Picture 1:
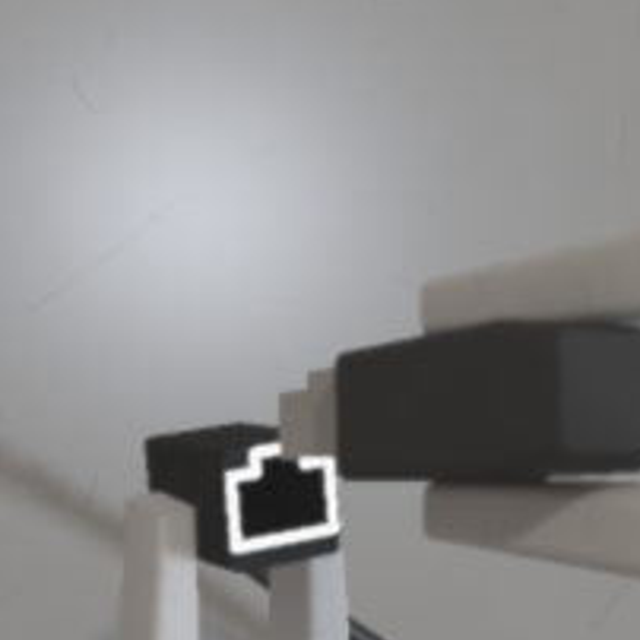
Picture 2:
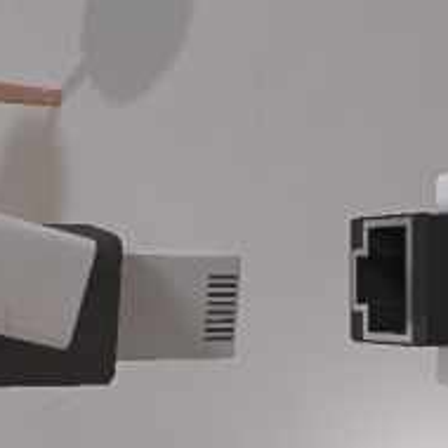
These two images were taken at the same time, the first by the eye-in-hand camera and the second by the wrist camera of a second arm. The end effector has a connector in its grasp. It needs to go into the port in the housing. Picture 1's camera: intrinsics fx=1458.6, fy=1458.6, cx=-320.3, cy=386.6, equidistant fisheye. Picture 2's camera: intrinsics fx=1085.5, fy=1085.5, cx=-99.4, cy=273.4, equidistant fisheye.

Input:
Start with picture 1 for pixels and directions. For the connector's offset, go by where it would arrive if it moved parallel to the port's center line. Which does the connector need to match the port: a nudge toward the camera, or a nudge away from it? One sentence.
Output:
It needs a nudge away from the camera.
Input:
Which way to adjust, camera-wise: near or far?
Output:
Far.
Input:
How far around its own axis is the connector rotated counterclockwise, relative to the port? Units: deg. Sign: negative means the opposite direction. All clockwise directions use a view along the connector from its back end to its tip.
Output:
-9.0
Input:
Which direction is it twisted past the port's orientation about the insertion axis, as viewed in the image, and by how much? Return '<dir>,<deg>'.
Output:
clockwise,9.0
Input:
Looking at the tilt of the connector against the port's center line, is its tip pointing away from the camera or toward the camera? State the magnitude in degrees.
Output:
away, 1.7 degrees
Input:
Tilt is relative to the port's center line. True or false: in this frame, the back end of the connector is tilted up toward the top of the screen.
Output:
True
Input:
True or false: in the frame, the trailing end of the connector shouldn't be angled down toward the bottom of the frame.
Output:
False
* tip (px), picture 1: (327, 427)
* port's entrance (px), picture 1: (283, 503)
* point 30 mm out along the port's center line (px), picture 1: (431, 537)
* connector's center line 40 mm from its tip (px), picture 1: (573, 397)
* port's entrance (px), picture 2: (387, 279)
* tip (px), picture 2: (226, 302)
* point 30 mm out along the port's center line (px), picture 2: (158, 280)
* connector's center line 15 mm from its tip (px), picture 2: (103, 302)
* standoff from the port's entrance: 15.7 mm
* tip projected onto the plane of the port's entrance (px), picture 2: (335, 301)
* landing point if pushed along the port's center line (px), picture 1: (256, 418)
